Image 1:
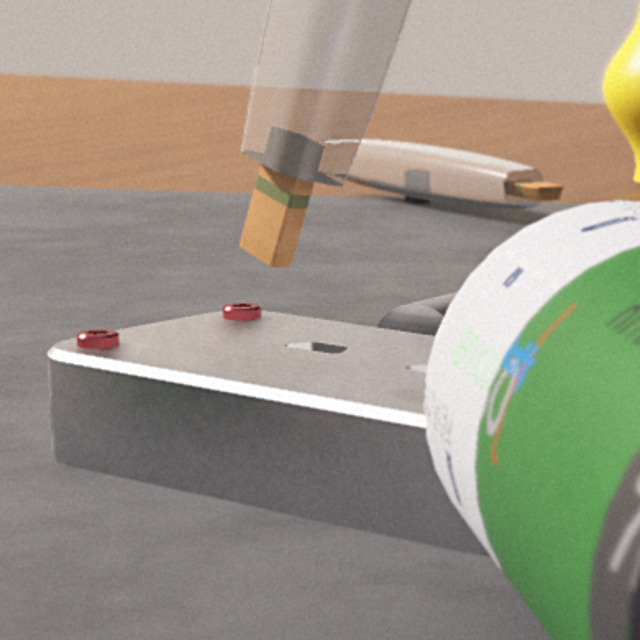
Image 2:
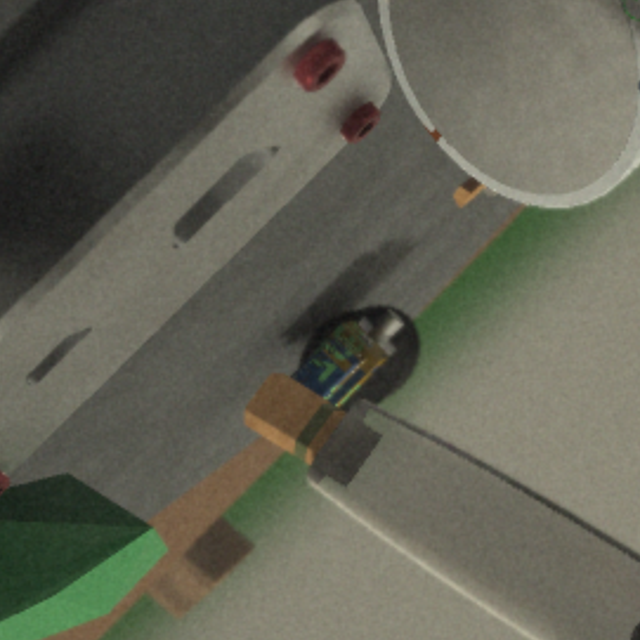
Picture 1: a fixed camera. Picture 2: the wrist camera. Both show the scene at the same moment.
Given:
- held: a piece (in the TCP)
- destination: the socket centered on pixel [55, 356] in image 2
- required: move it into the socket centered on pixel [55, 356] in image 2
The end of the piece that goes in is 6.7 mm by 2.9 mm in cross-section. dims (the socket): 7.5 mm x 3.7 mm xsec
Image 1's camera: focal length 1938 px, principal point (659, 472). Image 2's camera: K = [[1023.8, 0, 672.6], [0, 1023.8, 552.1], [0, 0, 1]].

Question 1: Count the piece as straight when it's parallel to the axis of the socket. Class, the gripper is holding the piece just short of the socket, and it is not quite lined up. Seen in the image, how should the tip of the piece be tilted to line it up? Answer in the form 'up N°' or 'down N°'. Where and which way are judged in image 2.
up 11°
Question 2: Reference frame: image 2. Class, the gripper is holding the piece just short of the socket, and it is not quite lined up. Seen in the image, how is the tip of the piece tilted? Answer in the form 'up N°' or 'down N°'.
down 11°
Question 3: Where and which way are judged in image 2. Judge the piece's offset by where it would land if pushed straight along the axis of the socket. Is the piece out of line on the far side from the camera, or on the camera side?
On the far side from the camera, 13 mm.
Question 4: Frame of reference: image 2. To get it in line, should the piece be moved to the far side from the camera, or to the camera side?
To the camera side, 13 mm.
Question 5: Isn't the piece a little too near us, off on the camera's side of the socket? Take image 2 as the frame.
No
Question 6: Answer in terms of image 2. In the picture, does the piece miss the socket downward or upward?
It misses upward in the picture.
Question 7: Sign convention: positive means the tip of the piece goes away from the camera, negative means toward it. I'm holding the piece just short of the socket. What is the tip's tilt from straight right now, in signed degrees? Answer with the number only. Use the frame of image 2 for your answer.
12
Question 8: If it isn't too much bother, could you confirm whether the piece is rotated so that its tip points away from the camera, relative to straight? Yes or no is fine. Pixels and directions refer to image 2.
Yes
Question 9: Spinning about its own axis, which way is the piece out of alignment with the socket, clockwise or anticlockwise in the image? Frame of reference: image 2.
It's out clockwise.
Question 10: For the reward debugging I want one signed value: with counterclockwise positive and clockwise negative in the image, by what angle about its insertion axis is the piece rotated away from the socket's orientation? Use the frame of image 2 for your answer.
-17°
